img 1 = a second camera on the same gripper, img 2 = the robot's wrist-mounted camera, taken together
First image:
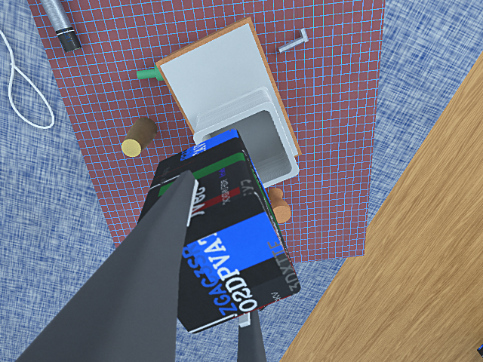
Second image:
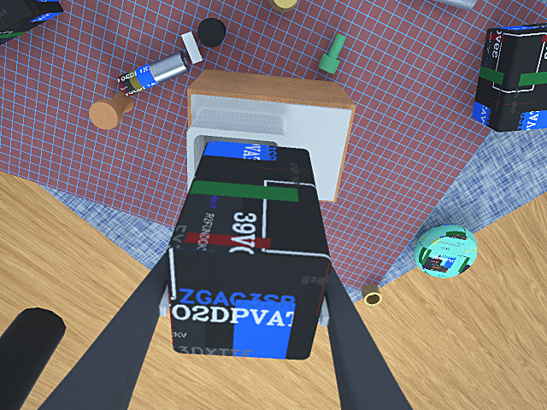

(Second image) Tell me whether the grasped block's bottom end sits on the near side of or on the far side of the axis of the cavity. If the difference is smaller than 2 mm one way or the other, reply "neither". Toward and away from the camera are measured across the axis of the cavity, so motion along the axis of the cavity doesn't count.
near side
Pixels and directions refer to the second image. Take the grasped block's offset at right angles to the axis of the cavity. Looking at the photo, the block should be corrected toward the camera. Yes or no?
No
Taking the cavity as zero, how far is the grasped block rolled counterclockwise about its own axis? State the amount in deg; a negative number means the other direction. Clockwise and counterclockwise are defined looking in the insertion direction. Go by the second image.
0
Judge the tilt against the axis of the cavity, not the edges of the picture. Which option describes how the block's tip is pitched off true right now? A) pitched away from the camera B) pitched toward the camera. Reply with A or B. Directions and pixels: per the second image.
B
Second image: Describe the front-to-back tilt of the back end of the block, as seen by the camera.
Leaning away from the camera
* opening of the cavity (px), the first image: [247, 155]
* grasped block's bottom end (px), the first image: [214, 181]
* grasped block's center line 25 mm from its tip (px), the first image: [215, 199]
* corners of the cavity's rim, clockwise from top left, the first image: [199, 138], [268, 107], [293, 171], [229, 197]
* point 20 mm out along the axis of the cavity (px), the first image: [249, 165]
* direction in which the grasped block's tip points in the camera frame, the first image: [-0.10, -0.42, 0.90]
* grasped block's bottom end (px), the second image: [254, 189]
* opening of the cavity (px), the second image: [235, 177]
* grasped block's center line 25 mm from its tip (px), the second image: [252, 214]
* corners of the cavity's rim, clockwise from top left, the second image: [193, 134], [280, 142], [272, 215], [194, 209]
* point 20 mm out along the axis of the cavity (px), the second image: [232, 189]
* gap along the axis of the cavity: 57.7 mm
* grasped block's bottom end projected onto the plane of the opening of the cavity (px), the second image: [257, 152]
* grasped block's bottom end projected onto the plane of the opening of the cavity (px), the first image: [217, 149]
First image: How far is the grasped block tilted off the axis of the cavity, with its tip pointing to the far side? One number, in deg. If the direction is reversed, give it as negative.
2
